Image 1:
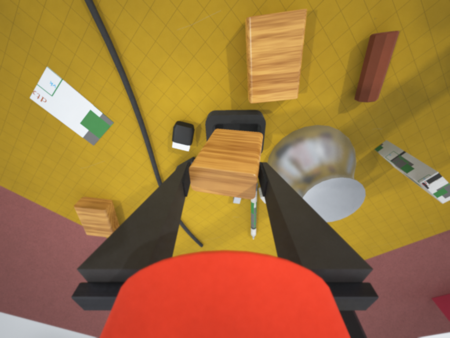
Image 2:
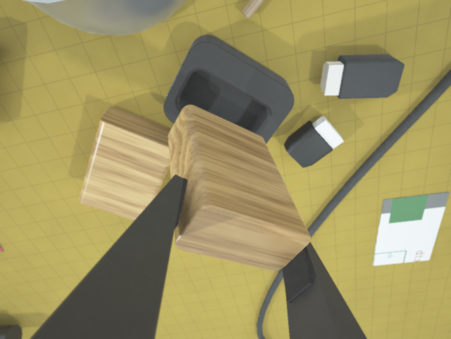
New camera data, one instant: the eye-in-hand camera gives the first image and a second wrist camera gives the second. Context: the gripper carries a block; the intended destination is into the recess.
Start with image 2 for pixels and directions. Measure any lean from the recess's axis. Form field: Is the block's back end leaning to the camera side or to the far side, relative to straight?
The back end leans 5° to the far side.
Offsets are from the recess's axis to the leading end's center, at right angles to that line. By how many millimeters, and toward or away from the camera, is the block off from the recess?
5 mm away from the camera.
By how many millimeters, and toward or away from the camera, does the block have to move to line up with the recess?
5 mm toward the camera.
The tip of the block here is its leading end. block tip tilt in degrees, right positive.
-10
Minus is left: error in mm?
-3 mm
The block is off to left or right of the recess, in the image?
Left
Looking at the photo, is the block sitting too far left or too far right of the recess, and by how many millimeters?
Too far left, 3 mm
